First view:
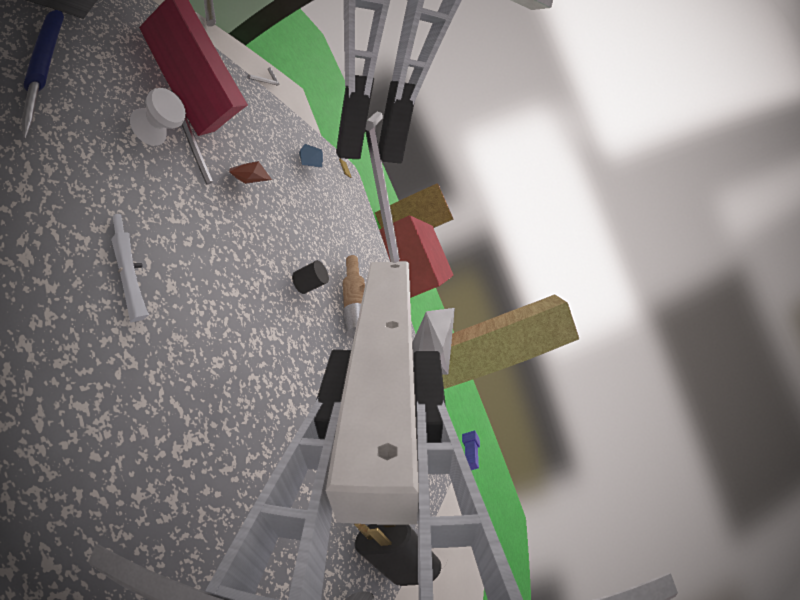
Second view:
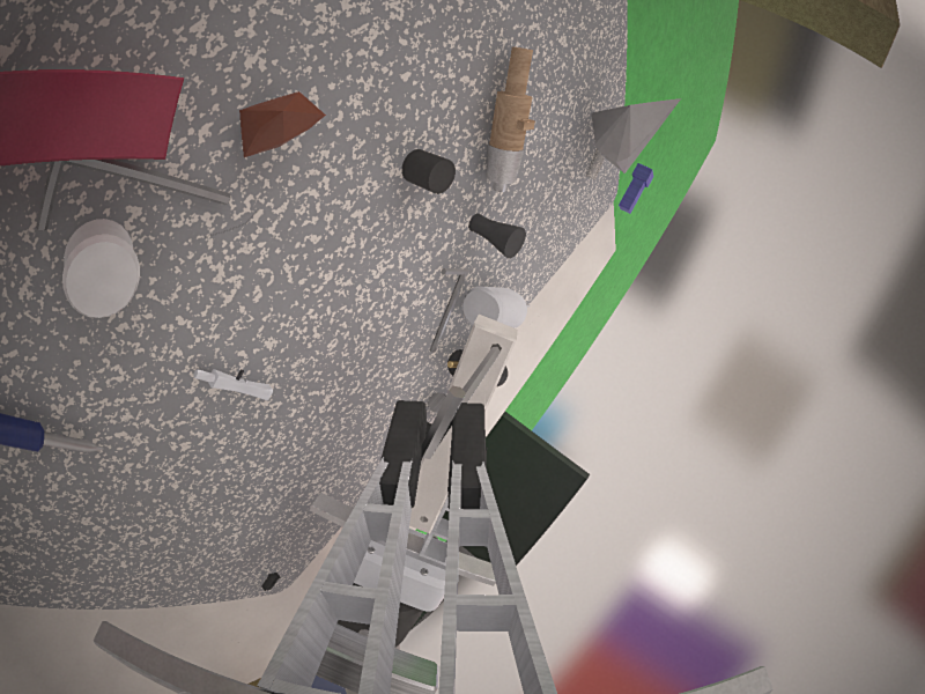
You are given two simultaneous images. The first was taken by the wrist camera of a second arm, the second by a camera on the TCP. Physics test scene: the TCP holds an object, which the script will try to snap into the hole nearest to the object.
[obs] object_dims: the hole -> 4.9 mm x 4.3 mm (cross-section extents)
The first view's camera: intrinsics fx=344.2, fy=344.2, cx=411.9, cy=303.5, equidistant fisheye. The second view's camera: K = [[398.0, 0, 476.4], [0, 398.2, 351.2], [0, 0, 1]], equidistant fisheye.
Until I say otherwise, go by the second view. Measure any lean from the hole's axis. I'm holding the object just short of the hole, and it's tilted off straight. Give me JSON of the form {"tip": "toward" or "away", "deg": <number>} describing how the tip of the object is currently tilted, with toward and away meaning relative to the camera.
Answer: {"tip": "toward", "deg": 10}
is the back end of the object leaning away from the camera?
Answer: yes
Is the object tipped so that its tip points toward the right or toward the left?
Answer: Its tip points toward the right.
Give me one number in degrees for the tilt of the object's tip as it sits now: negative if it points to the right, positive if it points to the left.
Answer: -10°
